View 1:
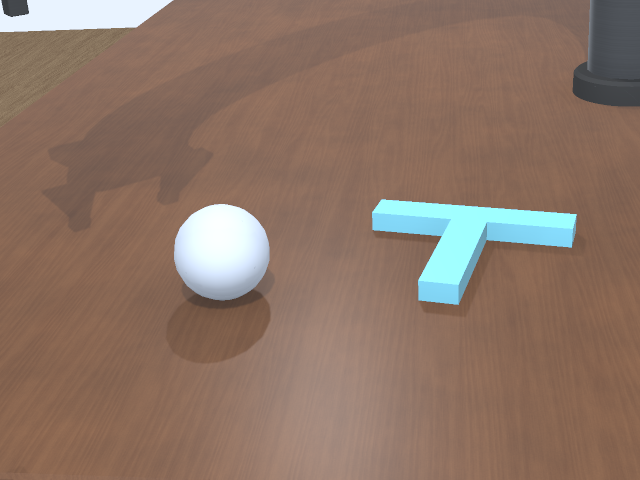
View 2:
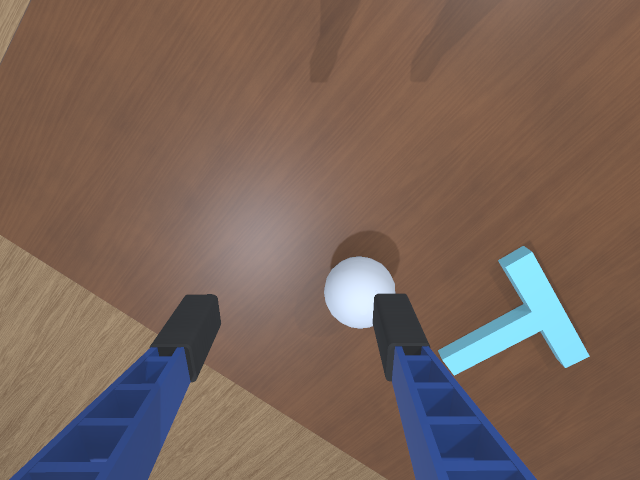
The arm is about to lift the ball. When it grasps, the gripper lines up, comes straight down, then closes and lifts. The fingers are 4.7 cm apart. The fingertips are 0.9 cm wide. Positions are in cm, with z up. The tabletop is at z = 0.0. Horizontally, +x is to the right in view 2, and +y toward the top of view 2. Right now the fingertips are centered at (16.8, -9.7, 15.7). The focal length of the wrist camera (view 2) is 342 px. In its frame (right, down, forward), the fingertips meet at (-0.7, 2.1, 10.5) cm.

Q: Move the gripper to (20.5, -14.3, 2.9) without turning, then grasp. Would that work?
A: No.

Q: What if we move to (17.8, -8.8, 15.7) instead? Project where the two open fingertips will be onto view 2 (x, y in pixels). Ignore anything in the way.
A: (251, 282) and (409, 282)

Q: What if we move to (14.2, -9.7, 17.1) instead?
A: (108, 341) and (283, 340)

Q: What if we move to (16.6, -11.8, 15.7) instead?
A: (219, 362) and (362, 361)

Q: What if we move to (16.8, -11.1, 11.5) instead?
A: (249, 282) and (357, 282)

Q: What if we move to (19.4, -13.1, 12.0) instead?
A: (308, 327) and (414, 326)

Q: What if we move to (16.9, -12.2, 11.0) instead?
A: (254, 297) and (356, 296)

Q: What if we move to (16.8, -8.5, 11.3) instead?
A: (245, 224) and (359, 223)

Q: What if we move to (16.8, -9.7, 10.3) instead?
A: (252, 243) and (356, 243)
